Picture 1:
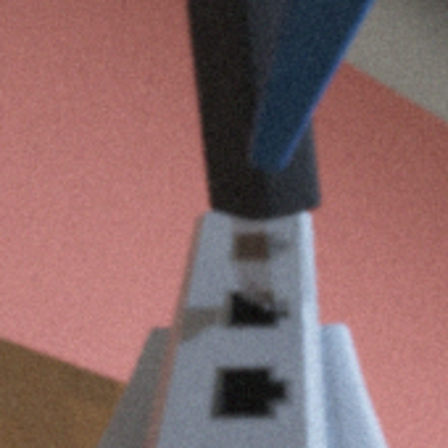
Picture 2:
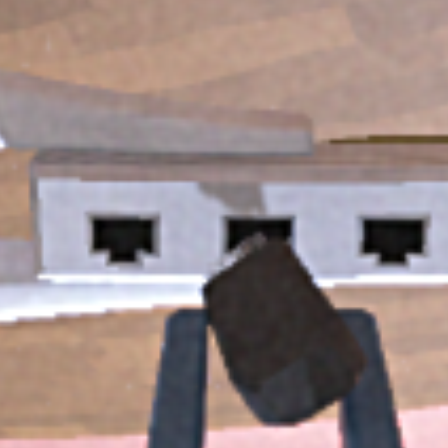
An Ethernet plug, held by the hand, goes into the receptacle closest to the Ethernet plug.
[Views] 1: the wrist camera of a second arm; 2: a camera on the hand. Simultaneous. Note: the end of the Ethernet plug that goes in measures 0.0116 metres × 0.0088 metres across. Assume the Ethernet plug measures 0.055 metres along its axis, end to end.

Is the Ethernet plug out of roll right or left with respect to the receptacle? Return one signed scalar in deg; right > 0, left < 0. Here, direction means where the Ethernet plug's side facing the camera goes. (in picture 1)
32

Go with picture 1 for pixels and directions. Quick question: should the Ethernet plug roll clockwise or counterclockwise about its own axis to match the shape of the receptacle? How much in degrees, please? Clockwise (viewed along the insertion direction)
clockwise, 32°

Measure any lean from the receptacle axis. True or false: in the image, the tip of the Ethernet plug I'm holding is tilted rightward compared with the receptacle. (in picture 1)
True

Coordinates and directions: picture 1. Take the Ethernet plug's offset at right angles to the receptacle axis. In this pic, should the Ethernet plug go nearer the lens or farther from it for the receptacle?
Farther

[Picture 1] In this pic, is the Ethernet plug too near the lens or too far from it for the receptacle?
Too near

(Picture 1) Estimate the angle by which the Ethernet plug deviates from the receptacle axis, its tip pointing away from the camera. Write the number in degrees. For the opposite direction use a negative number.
-9

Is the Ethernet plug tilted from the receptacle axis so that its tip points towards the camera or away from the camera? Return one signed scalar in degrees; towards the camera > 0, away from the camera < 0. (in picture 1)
9

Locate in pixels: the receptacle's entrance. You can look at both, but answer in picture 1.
(250, 308)

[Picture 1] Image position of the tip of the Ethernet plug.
(274, 301)

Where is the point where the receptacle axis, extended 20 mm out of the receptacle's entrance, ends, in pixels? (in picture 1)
(247, 192)

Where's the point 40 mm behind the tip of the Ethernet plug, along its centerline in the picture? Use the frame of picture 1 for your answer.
(247, 51)

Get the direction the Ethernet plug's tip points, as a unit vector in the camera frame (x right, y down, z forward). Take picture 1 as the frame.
[0.11, 0.99, 0.10]

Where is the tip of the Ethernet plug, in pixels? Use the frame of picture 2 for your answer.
(243, 262)

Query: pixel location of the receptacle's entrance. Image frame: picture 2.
(258, 237)

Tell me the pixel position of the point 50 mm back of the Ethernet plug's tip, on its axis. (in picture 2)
(301, 373)

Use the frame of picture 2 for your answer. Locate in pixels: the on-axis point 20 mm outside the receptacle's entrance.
(260, 280)

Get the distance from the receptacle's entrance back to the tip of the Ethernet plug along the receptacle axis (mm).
3 mm

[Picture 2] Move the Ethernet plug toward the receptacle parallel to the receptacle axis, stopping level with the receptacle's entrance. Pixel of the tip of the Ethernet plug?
(243, 256)

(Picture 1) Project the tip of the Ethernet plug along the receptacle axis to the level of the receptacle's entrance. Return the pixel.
(275, 316)
